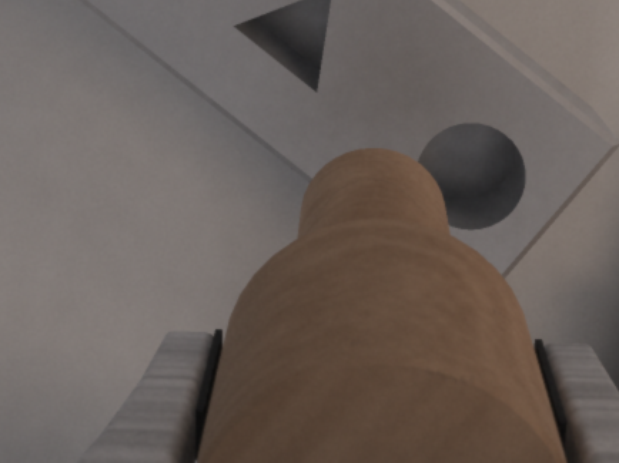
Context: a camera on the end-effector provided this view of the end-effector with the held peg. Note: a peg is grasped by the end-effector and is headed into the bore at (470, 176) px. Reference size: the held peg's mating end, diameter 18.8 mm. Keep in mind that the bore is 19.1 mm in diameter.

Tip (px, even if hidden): (372, 210)
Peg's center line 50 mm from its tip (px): (379, 419)
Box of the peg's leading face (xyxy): [316, 157, 429, 262]
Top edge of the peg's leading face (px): (373, 157)
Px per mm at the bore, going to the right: 5.8
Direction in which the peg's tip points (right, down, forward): [0.00, -0.24, 0.97]
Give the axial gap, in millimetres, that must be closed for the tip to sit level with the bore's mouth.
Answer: Hard to tell when looking along the axis: roughly 35 to 57 mm. A side view would help.
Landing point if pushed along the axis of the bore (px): (381, 130)
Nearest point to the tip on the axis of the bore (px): (490, 271)
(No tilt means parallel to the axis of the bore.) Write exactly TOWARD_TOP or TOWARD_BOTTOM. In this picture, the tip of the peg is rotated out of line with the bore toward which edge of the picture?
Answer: TOWARD_TOP
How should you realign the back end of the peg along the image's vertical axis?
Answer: Tilt it up
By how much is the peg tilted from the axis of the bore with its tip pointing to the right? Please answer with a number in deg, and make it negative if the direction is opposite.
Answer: -2
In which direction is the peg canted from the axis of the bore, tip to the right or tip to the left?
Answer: Left
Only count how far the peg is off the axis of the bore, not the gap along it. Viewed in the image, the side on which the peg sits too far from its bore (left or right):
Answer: Left
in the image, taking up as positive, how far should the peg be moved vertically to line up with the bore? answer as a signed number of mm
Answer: -8.0 mm
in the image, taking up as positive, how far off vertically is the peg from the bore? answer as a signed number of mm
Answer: +8.0 mm
